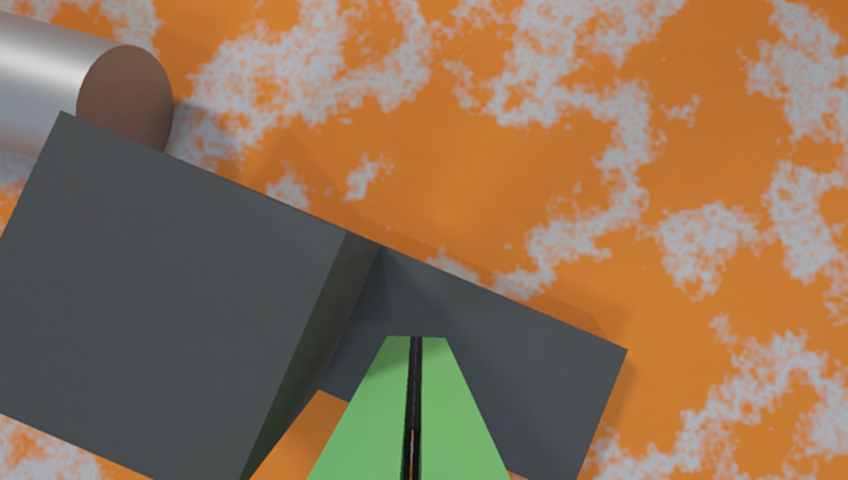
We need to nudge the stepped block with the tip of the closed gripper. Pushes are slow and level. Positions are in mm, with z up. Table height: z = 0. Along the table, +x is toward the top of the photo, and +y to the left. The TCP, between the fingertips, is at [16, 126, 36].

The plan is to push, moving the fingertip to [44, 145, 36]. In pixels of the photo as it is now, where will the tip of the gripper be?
[337, 243]

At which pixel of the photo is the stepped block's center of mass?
[302, 309]

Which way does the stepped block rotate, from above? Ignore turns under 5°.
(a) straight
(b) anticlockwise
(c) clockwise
b
